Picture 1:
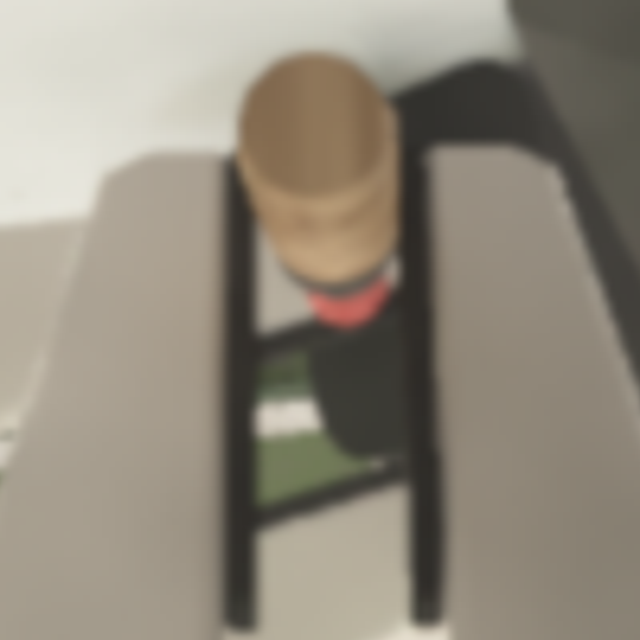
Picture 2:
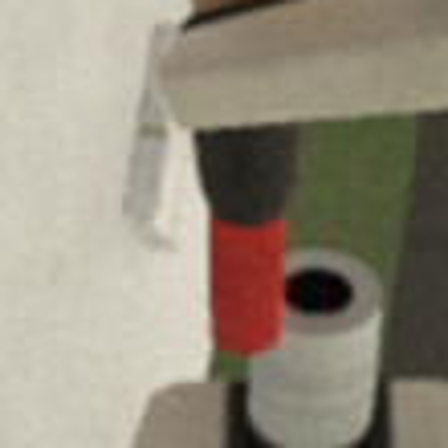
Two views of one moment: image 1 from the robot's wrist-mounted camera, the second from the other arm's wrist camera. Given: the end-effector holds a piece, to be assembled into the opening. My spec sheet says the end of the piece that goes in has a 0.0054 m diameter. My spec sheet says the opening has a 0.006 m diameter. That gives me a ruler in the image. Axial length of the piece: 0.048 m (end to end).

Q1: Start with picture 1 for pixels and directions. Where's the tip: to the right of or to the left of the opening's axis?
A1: left
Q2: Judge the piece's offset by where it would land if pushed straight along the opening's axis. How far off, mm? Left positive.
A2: 9 mm
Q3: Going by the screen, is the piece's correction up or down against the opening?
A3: The correction is down on the screen.
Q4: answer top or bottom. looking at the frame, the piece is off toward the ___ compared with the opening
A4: top
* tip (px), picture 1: (345, 282)
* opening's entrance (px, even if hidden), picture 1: (479, 330)
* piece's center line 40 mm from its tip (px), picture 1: (319, 156)
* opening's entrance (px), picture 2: (317, 291)
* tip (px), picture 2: (245, 332)
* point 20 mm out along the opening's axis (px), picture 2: (329, 81)
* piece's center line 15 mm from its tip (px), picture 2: (247, 171)
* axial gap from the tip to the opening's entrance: 2 mm
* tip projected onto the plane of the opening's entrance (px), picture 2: (244, 355)
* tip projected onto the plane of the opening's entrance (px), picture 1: (346, 288)
